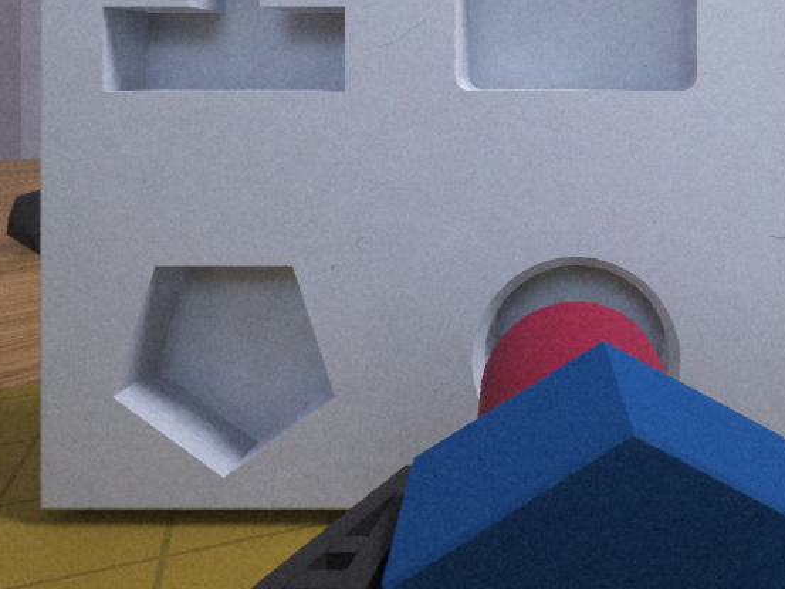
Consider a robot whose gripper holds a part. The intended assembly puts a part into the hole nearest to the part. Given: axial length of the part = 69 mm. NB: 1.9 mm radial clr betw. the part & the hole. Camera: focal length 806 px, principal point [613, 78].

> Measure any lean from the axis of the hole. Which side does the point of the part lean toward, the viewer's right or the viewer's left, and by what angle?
The viewer's left, 7°

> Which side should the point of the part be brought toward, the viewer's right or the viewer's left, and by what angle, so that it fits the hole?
The viewer's right, 7°
